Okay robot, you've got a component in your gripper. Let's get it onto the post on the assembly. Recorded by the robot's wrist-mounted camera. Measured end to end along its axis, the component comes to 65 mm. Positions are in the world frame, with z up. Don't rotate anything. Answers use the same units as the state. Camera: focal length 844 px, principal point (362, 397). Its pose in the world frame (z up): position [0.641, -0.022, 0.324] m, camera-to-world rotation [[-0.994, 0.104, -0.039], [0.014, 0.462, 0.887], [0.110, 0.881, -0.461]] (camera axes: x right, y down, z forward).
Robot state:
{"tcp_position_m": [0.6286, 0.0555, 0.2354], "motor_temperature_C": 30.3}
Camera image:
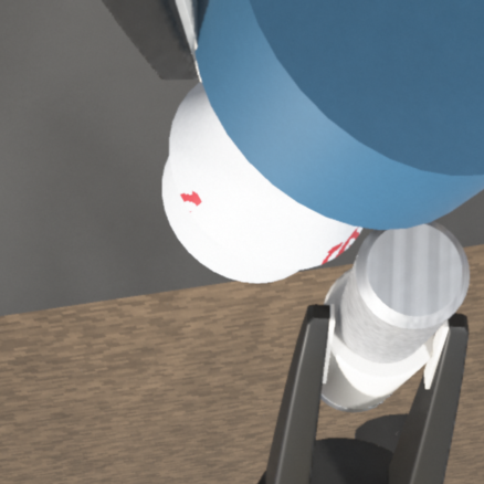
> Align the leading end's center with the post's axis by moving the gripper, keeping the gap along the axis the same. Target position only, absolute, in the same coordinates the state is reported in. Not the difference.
[0.5980, 0.0630, 0.2473]
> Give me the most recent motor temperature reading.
30.3 C
